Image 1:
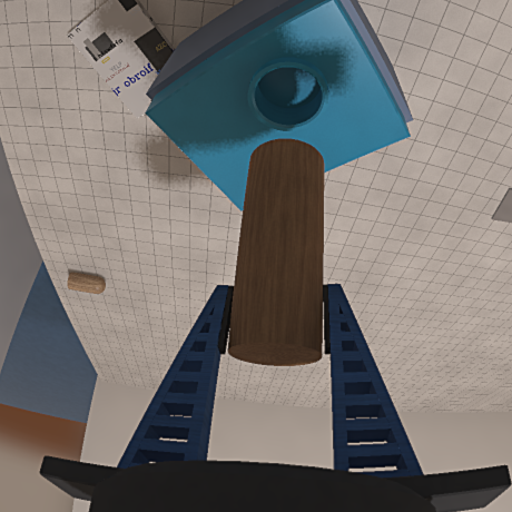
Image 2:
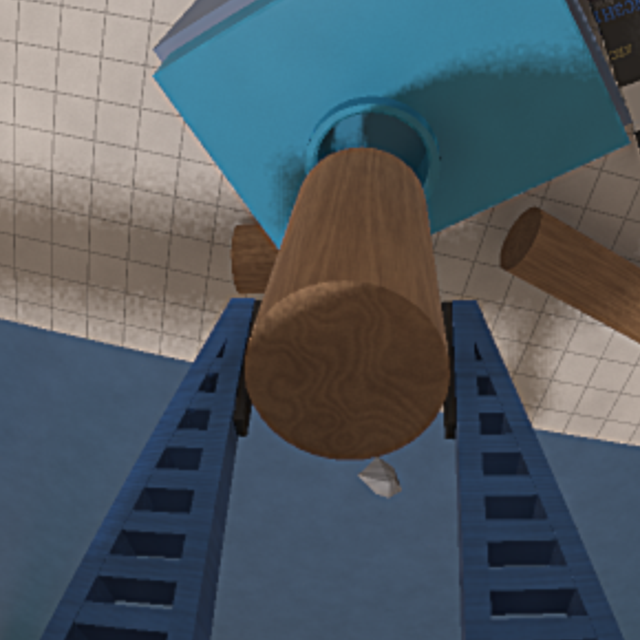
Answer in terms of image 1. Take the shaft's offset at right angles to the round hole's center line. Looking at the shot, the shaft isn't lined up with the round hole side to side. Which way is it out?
Right
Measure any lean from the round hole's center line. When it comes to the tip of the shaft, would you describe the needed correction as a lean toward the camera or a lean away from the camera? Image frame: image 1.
Away
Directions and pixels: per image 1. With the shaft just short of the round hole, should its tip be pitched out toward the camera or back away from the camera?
Back away from the camera
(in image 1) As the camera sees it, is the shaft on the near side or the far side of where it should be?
the far side
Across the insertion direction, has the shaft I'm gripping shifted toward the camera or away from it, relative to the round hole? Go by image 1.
It has shifted away from the camera.
